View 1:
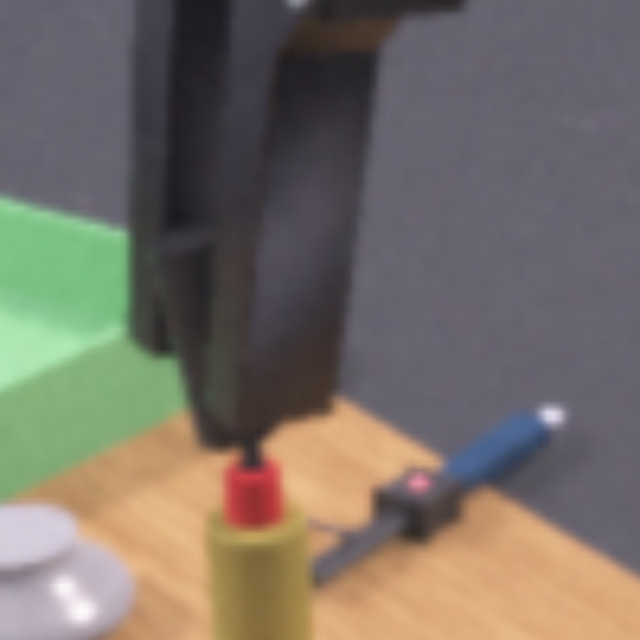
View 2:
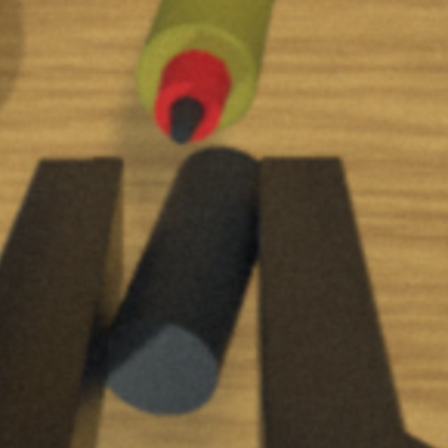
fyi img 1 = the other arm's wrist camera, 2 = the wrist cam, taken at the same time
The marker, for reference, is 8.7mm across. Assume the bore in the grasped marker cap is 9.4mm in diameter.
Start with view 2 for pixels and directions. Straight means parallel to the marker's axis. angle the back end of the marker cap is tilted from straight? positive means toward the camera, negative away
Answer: -8°
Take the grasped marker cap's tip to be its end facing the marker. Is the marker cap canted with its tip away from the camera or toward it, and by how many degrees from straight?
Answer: Tip toward the camera, 8°
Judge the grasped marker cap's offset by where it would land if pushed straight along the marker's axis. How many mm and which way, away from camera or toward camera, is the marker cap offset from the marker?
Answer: 3.6 mm away from the camera.
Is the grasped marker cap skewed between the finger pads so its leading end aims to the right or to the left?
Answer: Right
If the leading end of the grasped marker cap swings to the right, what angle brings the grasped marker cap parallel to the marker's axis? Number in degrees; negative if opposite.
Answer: -5
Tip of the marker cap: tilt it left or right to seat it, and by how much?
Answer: Left by 5°
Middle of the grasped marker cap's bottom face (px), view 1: (238, 435)
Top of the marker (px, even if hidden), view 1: (250, 433)
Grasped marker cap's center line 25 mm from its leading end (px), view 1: (198, 261)
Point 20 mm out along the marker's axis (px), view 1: (242, 298)
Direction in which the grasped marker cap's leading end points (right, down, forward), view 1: [0.19, 0.86, 0.47]
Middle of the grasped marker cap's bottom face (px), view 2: (226, 187)
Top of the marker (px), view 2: (181, 134)
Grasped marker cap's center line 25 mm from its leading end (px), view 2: (167, 343)
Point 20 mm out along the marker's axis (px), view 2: (153, 230)
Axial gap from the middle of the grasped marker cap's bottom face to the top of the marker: 3.1 mm
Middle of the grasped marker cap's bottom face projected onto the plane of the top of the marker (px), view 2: (229, 173)
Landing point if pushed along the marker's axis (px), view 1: (239, 456)
